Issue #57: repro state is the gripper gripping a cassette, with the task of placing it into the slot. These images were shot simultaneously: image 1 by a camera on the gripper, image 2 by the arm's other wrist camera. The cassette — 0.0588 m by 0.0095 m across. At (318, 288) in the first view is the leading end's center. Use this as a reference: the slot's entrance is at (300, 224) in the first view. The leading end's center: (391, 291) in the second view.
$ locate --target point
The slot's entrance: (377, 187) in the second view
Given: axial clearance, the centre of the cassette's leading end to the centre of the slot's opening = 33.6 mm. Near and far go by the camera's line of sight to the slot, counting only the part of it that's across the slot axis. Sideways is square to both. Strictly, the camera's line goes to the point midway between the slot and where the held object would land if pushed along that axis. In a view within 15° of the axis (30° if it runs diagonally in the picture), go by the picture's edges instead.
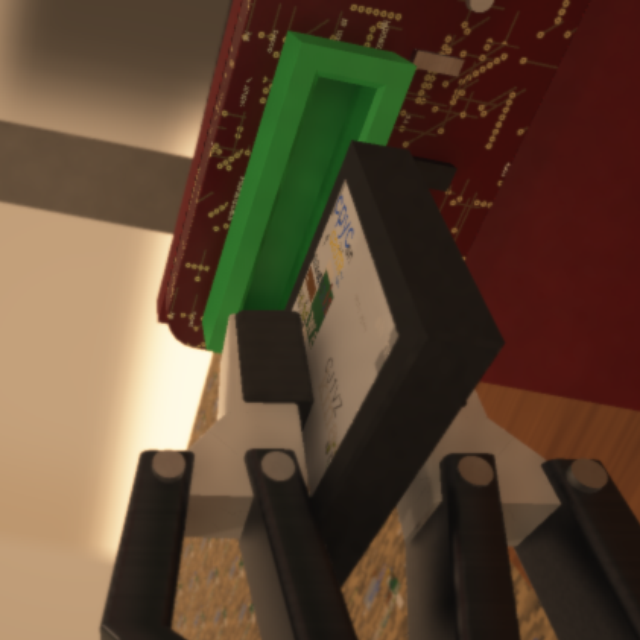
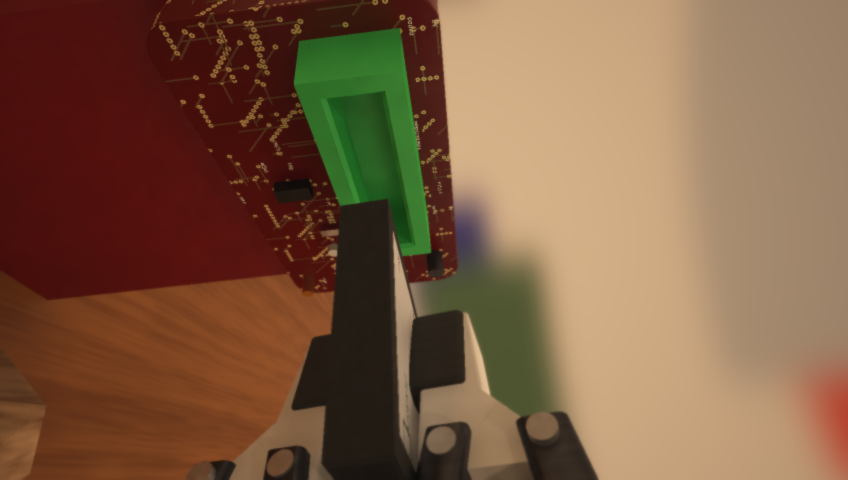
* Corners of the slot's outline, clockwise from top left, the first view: (319, 77), (378, 89), (284, 344), (235, 335)
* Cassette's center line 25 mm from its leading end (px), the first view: (338, 377)
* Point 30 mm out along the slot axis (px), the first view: (329, 281)
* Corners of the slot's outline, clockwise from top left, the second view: (326, 102), (381, 95), (412, 245), (374, 249)
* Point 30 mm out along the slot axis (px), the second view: (379, 280)
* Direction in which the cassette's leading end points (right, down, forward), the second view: [-0.07, -0.71, 0.70]
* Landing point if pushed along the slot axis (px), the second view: (387, 184)
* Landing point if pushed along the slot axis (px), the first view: (287, 223)
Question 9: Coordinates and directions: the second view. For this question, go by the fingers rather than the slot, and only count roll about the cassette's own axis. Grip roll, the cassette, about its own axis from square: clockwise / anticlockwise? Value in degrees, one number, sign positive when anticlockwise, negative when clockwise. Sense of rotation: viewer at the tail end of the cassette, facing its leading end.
-9
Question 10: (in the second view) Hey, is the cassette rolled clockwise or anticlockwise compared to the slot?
Anticlockwise
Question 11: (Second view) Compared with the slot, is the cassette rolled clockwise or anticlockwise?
Anticlockwise
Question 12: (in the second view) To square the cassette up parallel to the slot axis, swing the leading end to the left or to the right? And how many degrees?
1° left
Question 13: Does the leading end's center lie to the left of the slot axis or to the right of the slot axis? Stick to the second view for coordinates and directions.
Right
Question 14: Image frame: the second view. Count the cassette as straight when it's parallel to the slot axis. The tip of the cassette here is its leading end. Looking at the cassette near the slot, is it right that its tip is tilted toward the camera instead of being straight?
No
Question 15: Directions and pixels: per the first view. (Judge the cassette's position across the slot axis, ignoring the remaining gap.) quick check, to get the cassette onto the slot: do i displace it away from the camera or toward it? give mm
away from the camera, 2 mm
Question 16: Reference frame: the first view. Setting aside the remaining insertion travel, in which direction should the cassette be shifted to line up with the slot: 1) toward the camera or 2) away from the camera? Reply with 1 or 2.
2
